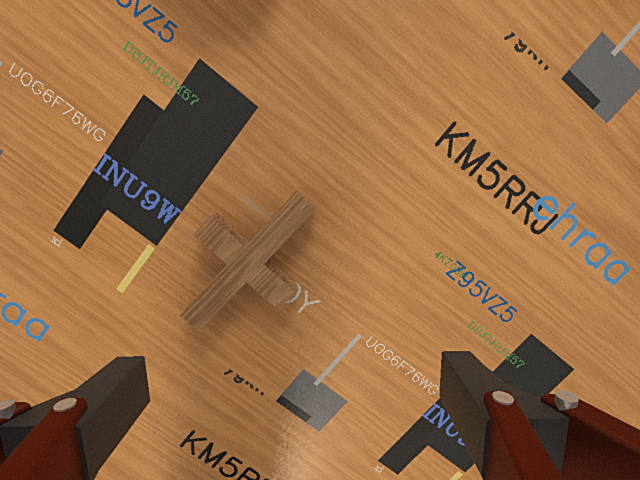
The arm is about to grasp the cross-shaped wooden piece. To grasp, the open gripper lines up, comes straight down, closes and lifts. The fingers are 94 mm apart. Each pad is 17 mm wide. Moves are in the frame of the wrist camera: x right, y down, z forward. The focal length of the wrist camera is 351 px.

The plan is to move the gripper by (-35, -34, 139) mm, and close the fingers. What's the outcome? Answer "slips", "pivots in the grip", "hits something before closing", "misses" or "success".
success
